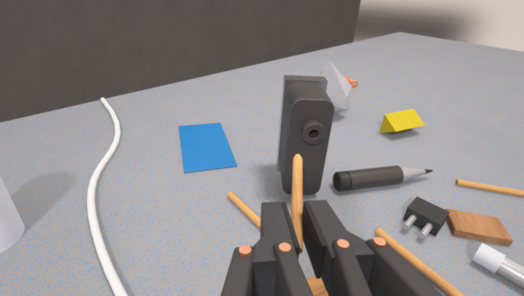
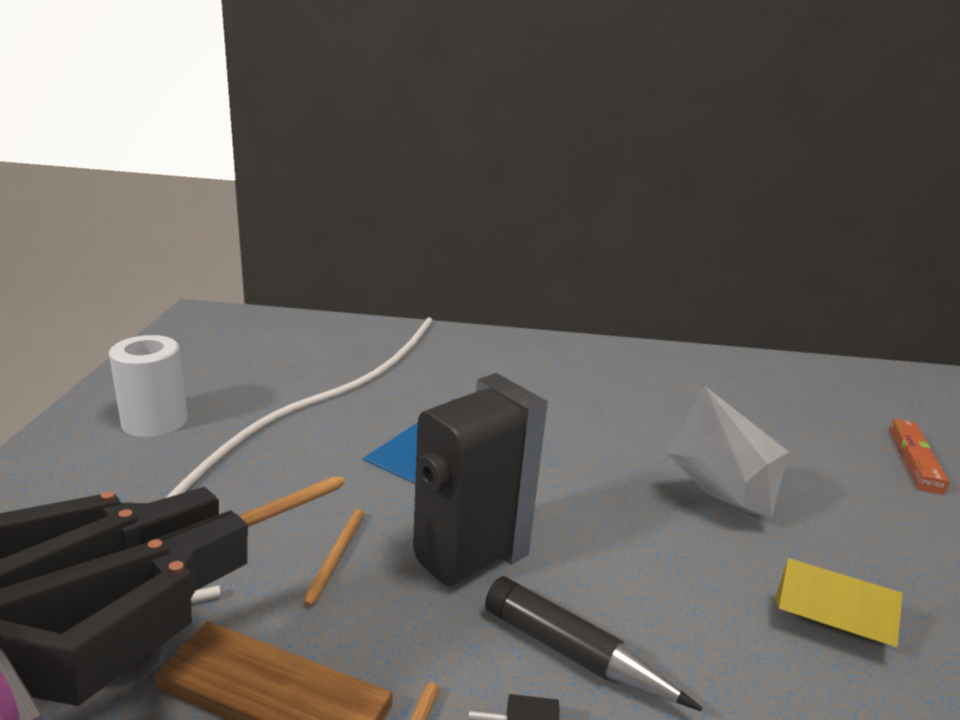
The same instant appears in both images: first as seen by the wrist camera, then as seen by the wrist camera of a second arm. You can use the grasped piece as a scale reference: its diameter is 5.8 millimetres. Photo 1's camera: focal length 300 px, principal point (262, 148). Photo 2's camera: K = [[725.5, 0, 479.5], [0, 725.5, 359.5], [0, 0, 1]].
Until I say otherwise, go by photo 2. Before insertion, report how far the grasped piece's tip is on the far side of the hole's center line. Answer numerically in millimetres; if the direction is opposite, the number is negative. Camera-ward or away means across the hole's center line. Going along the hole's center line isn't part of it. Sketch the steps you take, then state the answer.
Photo 2: tip at (342, 480), hole at (427, 474)
Photo 1: tip at (297, 156), hole at (313, 134)
Let g be the gap along the axis, d the offset away from photo 2's camera, and s the offset downward in photo 2
s ≈ -12.1 mm
In photo 2 it looks 34.2 mm out along the axis: 0.85 g + 0.53 d + 0.01 s = 34.2
In photo 1 it looks -14.1 mm across the axis (right is positive): -0.96 d + 0.28 s = -14.1
Solving: g = 33.4 mm, d = 11.2 mm
Answer: 11.2
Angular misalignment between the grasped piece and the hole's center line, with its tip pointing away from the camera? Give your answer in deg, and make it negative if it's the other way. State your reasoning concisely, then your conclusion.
If it were straight, the grasped piece would be seen about 64° from end-on
It's seen about 74° from end-on
Its tail end leans 74 - 64 = 10° farther from the camera, so its tip points closer to the camera
Answer: -10
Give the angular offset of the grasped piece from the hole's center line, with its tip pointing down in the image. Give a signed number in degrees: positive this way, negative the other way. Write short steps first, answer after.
Tip at (342, 480)
30 mm back along its center line: (275, 507)
If it were straight, that would be at (278, 506)
The difference has a component of 0.2 px down in the image
At about 2.47 px/mm, that's 0.2 / 2.47 = 0.1 mm
Its tail end leans asin(0.1 / 30) = 0° that way
Answer: 0
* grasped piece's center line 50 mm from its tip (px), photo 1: (296, 217)
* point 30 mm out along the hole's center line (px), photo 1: (321, 156)
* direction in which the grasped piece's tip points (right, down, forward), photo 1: [0.11, -0.59, 0.80]
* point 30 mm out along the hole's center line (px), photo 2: (371, 499)
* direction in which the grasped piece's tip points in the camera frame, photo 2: [0.82, -0.30, 0.49]
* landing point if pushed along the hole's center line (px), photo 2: (405, 454)
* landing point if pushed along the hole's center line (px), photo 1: (291, 131)
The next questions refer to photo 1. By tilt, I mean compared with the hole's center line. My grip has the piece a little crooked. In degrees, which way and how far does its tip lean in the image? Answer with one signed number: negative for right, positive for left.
-9°
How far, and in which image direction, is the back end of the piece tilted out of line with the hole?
9° to the left
